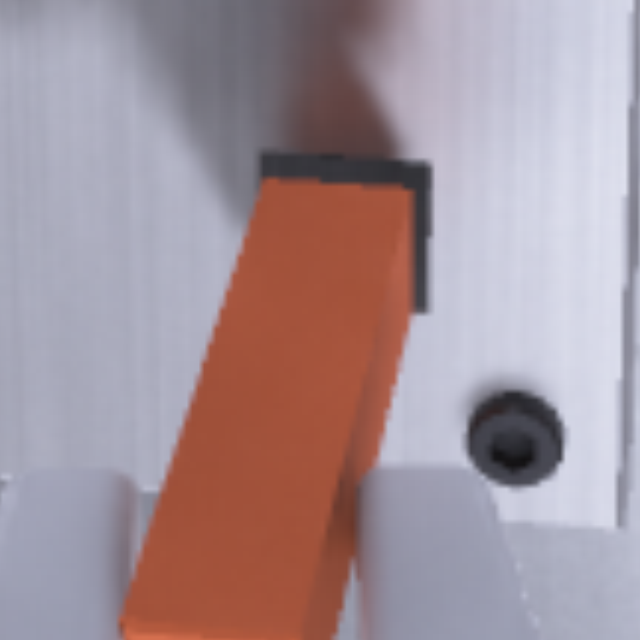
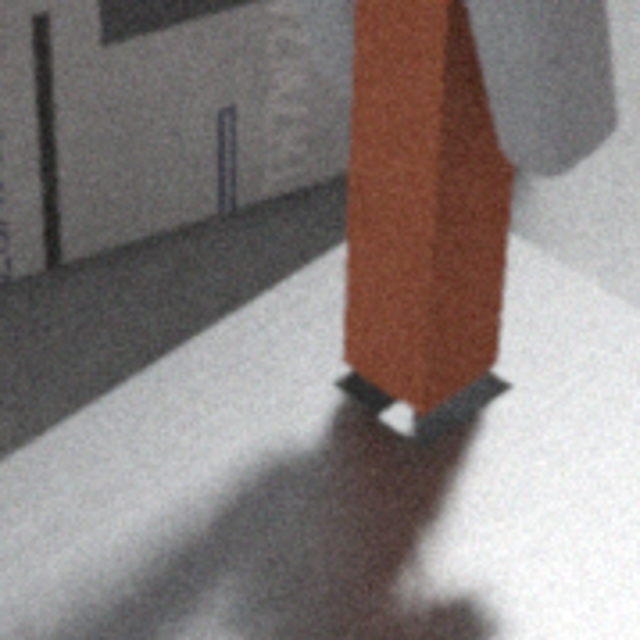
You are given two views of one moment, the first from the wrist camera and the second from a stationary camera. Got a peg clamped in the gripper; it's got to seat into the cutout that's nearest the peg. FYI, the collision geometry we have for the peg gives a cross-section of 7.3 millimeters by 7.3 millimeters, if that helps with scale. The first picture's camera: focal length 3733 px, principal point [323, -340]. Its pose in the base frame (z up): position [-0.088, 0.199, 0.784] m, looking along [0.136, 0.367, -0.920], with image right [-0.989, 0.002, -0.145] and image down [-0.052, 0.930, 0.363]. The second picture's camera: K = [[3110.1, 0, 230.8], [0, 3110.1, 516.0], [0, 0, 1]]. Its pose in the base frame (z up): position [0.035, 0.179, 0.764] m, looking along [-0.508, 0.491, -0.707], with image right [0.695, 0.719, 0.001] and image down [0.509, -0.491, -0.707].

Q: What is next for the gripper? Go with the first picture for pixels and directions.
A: It's lined up and straight, so guide it straight in.
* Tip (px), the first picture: [338, 245]
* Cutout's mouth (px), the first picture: [343, 232]
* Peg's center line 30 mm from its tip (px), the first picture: [235, 613]
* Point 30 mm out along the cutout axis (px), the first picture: [243, 594]
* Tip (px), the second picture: [420, 366]
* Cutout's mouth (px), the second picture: [423, 385]
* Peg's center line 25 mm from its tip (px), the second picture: [438, 58]
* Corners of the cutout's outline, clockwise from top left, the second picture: [334, 384], [420, 326], [511, 386], [425, 446]
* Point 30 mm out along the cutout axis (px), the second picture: [445, 12]
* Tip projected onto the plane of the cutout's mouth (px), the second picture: [418, 387]
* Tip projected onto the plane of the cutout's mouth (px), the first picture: [344, 226]

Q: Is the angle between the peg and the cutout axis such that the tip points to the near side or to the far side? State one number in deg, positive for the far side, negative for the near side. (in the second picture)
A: 0
